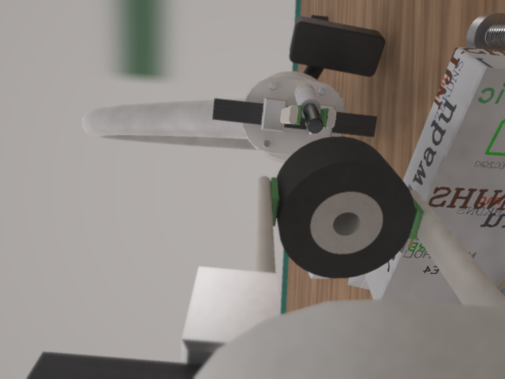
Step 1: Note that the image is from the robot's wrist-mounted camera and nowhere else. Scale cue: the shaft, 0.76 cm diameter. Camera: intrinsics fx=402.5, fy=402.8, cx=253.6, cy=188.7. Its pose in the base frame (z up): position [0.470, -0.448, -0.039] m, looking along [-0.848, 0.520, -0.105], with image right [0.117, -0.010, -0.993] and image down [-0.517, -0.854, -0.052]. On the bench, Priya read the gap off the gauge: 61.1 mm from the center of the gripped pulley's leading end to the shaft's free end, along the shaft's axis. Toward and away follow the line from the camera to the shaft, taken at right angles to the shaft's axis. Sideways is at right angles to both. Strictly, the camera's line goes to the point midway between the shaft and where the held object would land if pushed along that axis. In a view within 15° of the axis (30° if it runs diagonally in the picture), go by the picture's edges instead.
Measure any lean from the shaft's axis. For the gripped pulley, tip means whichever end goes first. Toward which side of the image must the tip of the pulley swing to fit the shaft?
Right
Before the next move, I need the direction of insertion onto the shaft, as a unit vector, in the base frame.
[-0.49, 0.87, -0.09]
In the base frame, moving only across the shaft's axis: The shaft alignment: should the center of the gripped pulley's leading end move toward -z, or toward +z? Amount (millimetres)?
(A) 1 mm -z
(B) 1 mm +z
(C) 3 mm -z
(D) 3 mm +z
A
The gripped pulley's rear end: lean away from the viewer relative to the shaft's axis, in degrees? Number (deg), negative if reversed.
-1
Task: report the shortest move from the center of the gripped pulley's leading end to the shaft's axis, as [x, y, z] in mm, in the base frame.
[0.8, 0.3, -1.1]
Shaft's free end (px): (315,126)
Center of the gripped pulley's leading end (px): (331,191)
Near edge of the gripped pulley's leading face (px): (315,139)
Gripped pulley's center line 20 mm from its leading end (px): (345,222)
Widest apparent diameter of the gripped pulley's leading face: 119 px
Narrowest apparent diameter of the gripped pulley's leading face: 102 px
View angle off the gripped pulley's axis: 30°
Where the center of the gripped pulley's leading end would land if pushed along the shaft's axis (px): (312,127)
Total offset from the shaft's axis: 1 mm
